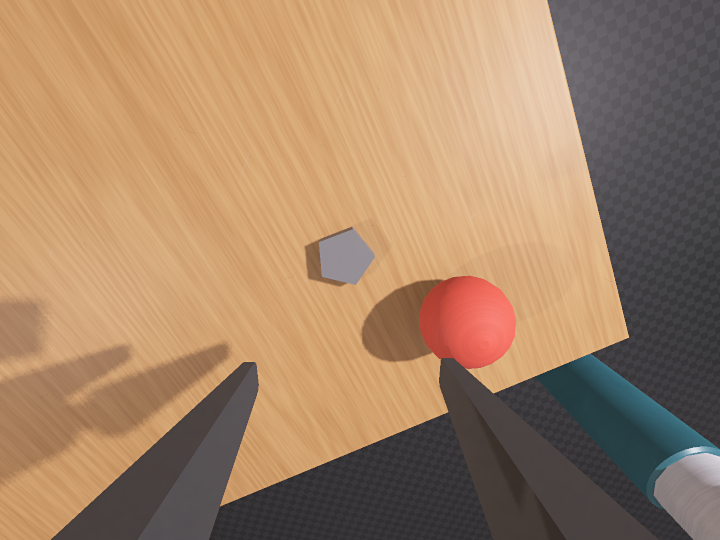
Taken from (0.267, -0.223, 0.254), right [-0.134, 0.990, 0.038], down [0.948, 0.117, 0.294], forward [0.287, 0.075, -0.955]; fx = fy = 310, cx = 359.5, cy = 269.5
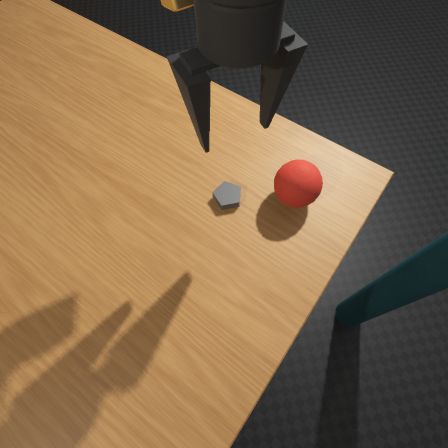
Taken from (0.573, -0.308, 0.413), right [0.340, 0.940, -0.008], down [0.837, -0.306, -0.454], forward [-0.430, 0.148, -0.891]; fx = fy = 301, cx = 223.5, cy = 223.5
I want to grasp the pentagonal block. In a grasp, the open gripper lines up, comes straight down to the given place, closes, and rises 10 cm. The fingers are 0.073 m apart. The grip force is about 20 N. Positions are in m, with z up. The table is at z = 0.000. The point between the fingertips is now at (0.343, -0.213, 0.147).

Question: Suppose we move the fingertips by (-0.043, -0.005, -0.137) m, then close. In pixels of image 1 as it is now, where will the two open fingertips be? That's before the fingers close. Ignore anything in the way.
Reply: (302, 217) and (396, 217)

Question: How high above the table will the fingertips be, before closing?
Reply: 0.011 m

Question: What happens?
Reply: The fingers miss it, and close on air.

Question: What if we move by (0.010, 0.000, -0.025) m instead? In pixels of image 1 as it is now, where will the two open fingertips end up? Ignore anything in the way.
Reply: (271, 359) and (421, 356)

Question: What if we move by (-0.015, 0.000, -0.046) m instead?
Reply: (283, 296) and (421, 294)
